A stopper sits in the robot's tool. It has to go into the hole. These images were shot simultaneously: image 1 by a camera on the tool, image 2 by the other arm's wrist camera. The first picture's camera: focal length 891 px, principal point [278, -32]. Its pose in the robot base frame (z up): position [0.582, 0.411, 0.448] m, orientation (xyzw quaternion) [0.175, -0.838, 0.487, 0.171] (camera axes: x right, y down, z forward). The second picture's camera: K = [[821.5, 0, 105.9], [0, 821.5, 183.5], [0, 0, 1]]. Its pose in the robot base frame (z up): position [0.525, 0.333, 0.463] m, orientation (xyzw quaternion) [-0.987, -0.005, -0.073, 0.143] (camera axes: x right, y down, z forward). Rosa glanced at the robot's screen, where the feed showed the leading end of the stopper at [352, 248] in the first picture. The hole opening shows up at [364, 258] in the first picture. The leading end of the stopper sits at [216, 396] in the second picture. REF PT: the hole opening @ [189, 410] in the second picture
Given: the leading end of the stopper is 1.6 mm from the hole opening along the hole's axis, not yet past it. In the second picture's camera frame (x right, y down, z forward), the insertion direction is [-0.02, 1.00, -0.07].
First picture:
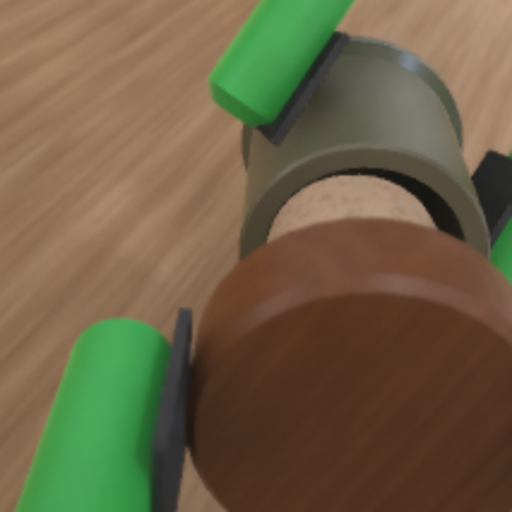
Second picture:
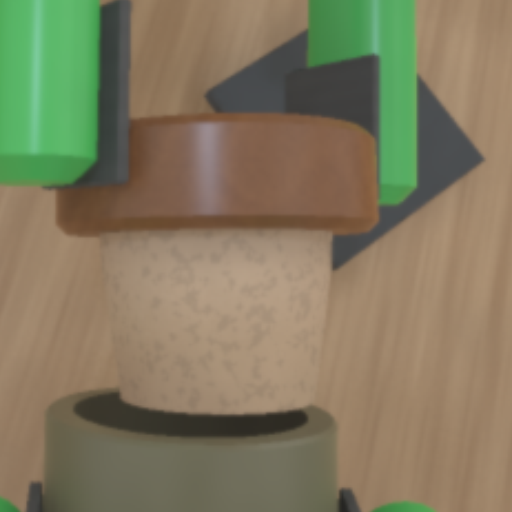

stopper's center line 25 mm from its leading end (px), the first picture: [369, 426]
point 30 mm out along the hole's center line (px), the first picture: [388, 472]
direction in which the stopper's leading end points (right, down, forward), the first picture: [0.02, -0.33, 0.95]
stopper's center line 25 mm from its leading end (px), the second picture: [212, 150]
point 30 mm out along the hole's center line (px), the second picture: [193, 117]
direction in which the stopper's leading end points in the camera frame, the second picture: [0.01, 1.00, -0.10]
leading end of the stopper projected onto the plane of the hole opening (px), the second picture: [216, 412]
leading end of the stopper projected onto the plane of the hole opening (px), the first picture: [351, 240]

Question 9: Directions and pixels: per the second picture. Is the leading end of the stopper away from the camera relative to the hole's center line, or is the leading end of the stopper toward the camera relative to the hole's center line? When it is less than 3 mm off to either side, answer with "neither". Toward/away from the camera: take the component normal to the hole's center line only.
neither

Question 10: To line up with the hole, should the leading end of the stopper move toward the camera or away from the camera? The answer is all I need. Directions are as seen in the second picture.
away

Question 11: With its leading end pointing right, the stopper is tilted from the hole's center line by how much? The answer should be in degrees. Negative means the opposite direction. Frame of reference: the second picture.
+2

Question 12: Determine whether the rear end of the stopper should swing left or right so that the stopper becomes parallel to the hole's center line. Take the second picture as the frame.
right

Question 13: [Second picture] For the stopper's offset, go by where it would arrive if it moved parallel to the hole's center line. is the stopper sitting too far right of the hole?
yes

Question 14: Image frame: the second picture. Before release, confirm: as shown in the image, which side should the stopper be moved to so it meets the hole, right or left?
Left

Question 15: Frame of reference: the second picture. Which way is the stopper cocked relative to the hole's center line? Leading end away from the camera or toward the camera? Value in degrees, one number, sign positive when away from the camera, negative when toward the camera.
-1

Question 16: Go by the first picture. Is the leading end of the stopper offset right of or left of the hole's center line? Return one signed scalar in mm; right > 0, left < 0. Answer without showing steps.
-1.2
